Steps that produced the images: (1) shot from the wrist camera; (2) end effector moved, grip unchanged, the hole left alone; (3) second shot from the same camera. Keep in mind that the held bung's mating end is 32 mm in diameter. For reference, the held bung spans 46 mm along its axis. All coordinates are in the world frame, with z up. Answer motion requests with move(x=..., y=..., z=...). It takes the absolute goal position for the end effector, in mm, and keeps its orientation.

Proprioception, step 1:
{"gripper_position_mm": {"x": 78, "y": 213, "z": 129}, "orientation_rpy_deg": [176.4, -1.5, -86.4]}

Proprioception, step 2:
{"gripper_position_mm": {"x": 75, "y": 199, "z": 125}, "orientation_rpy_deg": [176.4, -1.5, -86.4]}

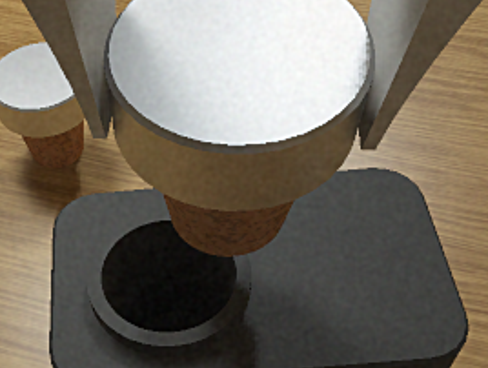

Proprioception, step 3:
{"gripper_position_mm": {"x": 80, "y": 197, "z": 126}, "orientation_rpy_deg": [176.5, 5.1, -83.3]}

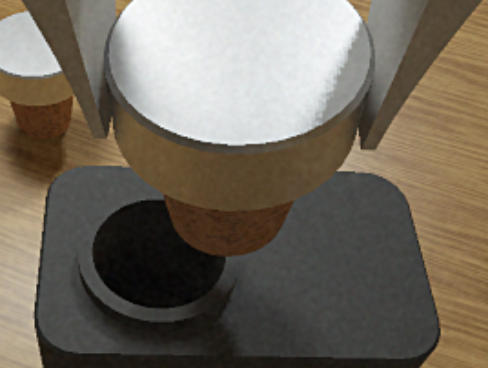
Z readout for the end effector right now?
126 mm

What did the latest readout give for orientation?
[176.5, 5.1, -83.3]
